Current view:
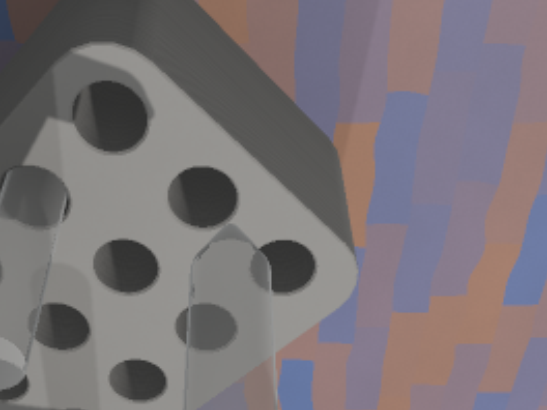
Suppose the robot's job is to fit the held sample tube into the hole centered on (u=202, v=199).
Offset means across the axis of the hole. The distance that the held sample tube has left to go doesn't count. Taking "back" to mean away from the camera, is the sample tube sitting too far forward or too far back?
too far forward
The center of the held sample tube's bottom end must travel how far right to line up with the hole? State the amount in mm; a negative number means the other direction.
-5.3
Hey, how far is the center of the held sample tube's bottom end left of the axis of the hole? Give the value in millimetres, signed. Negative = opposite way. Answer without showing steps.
-5.3
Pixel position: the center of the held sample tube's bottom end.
(230, 231)
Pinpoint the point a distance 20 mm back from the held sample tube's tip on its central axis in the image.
(230, 307)
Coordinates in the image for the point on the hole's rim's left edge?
(167, 198)
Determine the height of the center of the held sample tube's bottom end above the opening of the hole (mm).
30.6 mm
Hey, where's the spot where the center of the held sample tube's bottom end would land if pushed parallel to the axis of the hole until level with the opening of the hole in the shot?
(230, 140)
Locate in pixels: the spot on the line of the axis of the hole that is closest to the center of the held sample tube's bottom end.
(198, 293)
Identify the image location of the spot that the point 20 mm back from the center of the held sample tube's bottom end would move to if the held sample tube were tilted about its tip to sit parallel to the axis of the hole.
(230, 307)
